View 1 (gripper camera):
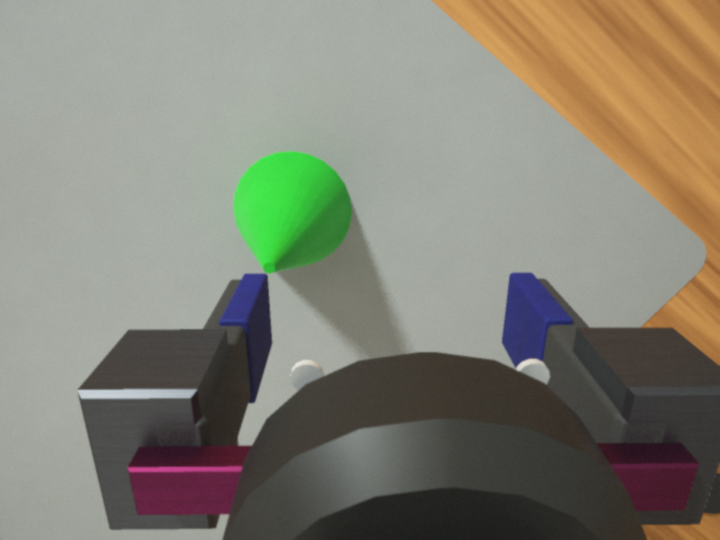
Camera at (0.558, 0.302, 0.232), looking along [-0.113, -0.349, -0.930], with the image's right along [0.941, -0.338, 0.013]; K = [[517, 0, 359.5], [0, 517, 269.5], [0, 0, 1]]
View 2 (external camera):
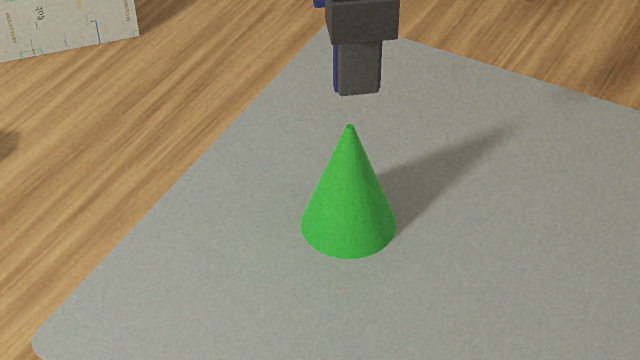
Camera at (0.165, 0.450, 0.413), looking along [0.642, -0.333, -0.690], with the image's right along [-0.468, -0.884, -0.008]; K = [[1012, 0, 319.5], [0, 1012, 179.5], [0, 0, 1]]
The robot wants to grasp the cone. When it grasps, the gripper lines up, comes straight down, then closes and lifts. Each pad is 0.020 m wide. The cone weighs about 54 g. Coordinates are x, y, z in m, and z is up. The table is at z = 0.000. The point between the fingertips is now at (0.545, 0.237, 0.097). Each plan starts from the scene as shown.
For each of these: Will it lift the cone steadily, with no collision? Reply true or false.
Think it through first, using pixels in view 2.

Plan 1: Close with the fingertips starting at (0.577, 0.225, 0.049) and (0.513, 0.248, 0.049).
Open fingertips: (335, 76) and (354, 153)
Their height above the table: 0.049 m
Way in: a finger hits the cone at (352, 128).
Answer: false

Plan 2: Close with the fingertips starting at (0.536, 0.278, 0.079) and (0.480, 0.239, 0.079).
Open fingertips: (284, 103) and (404, 142)
Their height above the table: 0.079 m
Way in: clear.
Between the pads: nothing. They close 0.007 m short of it.
Answer: false

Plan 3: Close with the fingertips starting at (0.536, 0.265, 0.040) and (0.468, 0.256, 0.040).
Open fingertips: (306, 152) and (383, 224)
Their height above the table: 0.040 m
Way in: clear.
The fingers overlap it by 0.032 m from their tips.
Width at the pads: 0.026 m
Once gripped, the pads press on it about 20° from head-on.
Weight: about 54 g
Center of mass: (348, 198), 0.005 m horizontally from the middle of where it's gripped
The pads can hold that.
Answer: true
